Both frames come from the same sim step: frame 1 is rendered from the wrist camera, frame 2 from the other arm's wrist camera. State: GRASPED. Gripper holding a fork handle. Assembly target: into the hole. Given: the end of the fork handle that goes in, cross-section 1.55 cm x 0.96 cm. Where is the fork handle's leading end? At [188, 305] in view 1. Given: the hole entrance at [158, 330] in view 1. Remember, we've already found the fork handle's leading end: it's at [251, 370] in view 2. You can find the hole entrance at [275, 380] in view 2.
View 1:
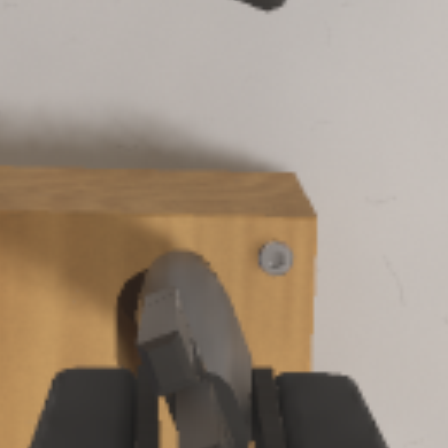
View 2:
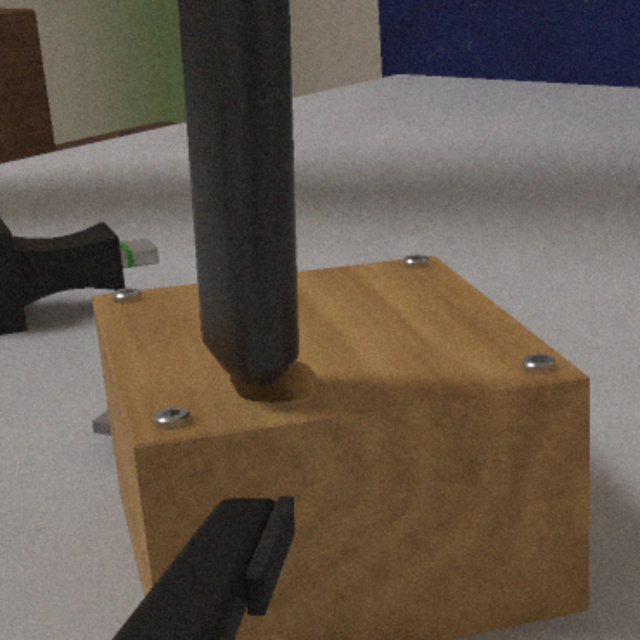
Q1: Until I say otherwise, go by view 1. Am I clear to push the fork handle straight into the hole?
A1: No. Swing the fork handle's tail end 10 degrees toward the bottom of the picture, pivoting on its leading end. Turn it 22 degrees clockwise, as seen from its tail end. Shift the fork handle 3.9 mm to the left and 4.3 mm toward the bottom of the picture. Then guide it straight in.

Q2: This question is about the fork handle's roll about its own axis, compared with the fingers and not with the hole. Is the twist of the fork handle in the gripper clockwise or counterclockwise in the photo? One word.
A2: counterclockwise

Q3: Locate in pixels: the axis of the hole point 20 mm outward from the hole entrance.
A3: [159, 369]

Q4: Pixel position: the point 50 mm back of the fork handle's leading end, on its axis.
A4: [193, 335]

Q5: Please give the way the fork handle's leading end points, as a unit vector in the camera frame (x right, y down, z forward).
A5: [0.02, -0.03, 1.00]

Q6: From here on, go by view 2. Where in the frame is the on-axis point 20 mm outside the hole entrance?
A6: [262, 240]

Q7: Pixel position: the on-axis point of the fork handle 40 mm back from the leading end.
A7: [236, 77]

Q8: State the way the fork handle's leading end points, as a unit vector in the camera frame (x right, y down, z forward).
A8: [-0.05, 0.86, 0.51]

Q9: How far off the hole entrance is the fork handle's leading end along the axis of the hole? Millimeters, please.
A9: 3.4 mm

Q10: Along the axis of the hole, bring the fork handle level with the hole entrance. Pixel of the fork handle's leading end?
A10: [253, 394]

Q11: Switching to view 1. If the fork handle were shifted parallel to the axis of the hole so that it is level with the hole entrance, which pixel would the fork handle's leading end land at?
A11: [187, 299]

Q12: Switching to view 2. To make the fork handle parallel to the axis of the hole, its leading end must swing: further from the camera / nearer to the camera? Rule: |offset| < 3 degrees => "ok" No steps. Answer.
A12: nearer
